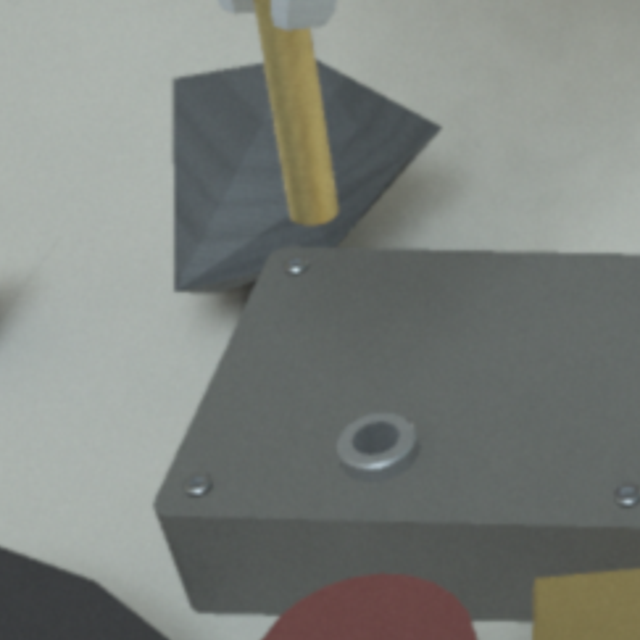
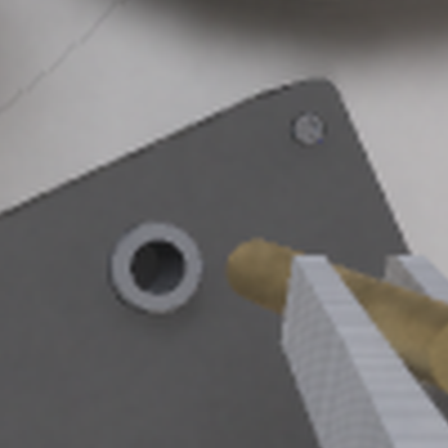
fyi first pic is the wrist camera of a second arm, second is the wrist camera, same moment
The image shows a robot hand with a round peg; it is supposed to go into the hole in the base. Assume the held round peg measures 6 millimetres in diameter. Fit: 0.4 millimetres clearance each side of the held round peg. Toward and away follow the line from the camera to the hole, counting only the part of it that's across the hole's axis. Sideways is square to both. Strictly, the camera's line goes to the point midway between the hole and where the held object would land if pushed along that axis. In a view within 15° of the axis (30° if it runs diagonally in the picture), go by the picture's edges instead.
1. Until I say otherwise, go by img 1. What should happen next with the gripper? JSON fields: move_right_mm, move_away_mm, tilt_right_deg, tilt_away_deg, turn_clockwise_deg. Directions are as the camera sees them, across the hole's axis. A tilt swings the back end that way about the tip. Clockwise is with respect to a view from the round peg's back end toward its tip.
{"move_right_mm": 0.7, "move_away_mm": -0.4, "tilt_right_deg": -4, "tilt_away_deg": -4, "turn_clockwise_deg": 0}
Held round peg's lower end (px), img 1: (314, 212)
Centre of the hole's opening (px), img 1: (375, 438)
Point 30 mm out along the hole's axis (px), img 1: (336, 277)
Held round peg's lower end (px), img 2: (255, 270)
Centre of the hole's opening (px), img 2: (158, 267)
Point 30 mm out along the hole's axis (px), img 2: (220, 271)
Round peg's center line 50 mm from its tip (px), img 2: (439, 343)
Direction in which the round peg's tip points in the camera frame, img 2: [0.00, -0.15, 0.99]
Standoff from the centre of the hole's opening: 41 mm
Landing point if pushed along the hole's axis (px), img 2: (164, 264)
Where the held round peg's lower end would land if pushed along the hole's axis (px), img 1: (370, 437)
